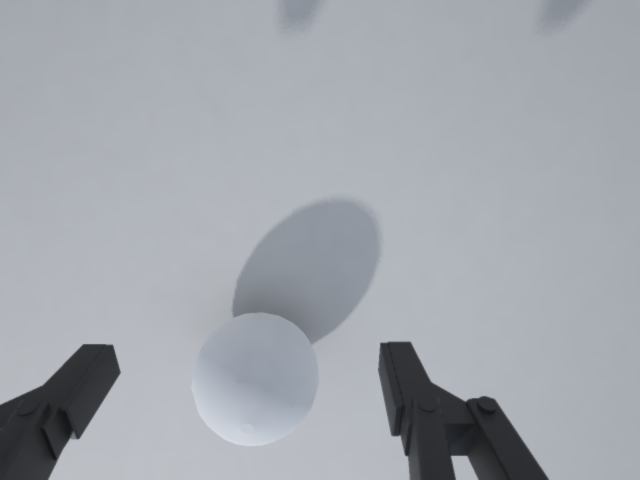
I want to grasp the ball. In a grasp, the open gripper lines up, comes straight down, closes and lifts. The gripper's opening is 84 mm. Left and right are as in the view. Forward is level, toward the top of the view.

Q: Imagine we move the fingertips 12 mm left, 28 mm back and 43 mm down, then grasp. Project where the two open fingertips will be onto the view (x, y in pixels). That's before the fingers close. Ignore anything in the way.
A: (148, 341) and (335, 339)

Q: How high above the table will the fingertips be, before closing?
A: 41 mm

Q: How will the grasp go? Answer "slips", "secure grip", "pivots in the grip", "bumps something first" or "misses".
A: slips
